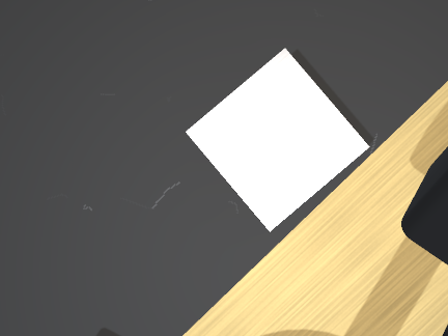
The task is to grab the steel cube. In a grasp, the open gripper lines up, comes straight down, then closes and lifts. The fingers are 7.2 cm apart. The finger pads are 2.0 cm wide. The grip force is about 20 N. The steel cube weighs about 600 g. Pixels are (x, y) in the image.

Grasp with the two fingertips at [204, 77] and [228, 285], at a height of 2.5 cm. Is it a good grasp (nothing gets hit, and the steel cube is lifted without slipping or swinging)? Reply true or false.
false
